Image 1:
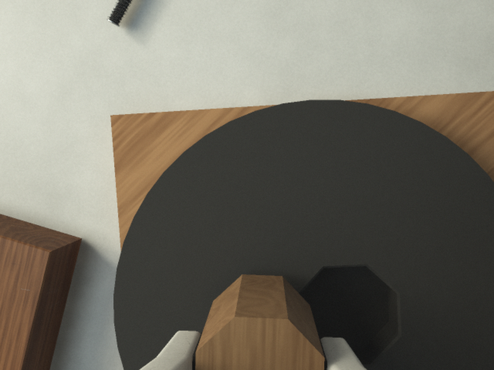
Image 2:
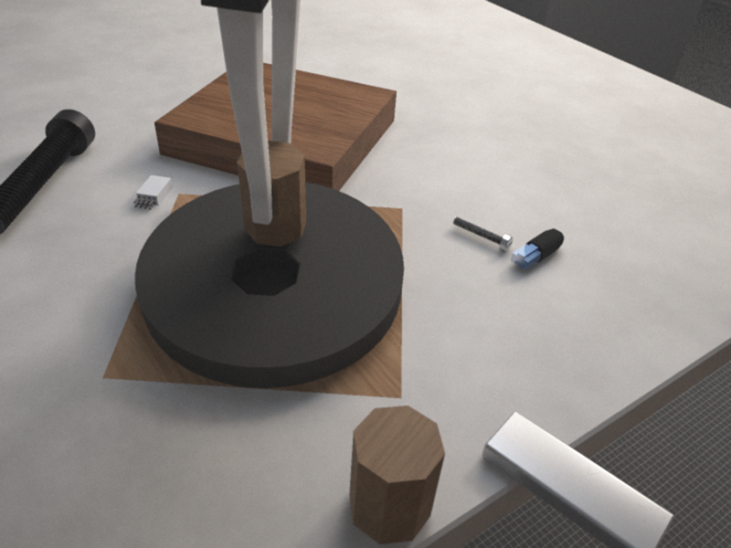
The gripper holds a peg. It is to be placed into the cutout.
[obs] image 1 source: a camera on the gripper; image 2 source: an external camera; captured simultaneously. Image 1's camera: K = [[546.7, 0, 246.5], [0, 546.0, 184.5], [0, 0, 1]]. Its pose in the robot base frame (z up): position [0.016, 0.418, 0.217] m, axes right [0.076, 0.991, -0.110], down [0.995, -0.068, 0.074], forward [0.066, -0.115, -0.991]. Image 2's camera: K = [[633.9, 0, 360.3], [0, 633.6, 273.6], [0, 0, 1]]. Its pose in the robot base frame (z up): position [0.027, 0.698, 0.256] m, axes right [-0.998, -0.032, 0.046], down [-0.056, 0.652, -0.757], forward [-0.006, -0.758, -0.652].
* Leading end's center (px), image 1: [260, 322]
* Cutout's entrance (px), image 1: [347, 317]
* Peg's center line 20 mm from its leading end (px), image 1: [260, 343]
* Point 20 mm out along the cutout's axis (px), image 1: [356, 336]
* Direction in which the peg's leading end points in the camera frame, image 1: [0.03, -0.07, 1.00]
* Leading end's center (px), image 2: [275, 226]
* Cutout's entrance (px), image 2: [265, 270]
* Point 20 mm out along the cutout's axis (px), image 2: [263, 244]
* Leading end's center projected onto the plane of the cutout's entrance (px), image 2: [276, 234]
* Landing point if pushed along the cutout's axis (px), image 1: [260, 316]

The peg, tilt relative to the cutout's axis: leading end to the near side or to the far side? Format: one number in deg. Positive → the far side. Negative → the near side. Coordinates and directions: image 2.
0

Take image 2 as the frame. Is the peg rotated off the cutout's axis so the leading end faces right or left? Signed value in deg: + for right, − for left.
0

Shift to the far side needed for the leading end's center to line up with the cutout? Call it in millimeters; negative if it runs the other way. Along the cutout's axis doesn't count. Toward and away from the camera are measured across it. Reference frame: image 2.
-30.1

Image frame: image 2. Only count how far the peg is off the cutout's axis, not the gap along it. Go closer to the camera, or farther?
Closer.
